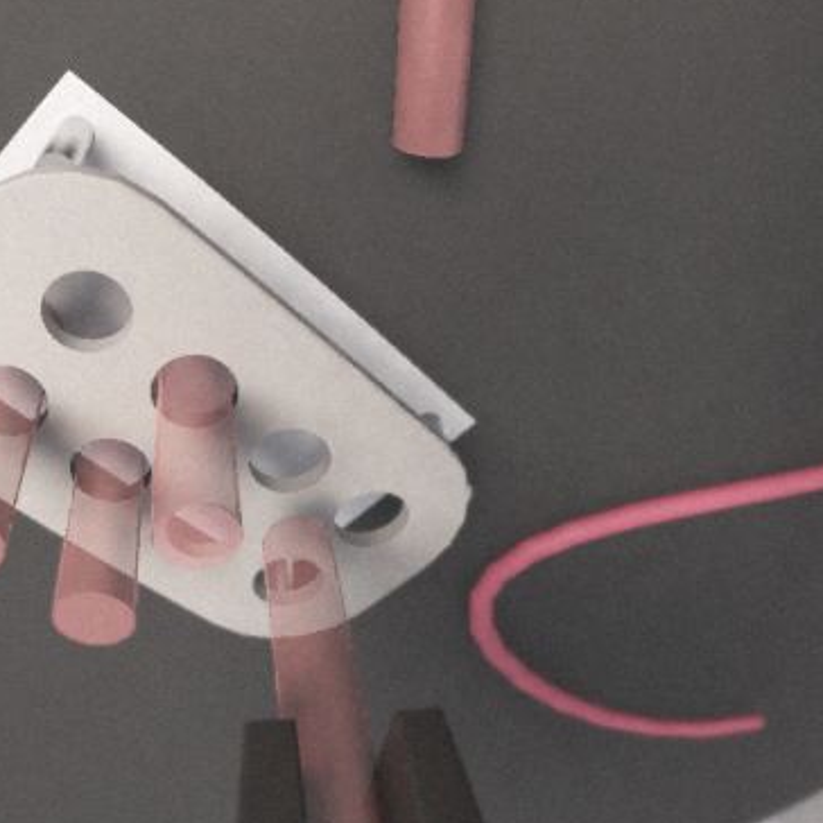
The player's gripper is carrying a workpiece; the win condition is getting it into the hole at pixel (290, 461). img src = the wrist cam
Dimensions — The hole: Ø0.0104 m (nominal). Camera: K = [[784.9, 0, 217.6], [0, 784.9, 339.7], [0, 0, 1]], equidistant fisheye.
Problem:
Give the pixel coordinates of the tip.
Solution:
(295, 538)
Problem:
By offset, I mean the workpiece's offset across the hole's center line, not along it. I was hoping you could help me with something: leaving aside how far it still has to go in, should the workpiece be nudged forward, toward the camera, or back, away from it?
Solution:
forward
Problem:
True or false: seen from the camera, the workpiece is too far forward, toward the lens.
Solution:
False
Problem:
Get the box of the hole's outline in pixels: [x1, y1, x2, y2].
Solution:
[249, 428, 330, 492]
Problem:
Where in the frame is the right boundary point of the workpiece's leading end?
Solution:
(326, 533)
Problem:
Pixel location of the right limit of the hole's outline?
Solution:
(330, 454)
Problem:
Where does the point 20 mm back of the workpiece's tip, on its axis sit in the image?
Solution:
(315, 667)
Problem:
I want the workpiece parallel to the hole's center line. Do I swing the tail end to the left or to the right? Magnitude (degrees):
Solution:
0°
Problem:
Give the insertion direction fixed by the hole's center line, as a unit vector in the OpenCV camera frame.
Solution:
[-0.03, -0.50, 0.86]
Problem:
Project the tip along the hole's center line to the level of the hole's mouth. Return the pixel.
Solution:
(290, 501)
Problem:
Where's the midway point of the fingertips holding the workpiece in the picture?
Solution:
(332, 767)
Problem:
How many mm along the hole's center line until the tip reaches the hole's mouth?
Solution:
6.9 mm
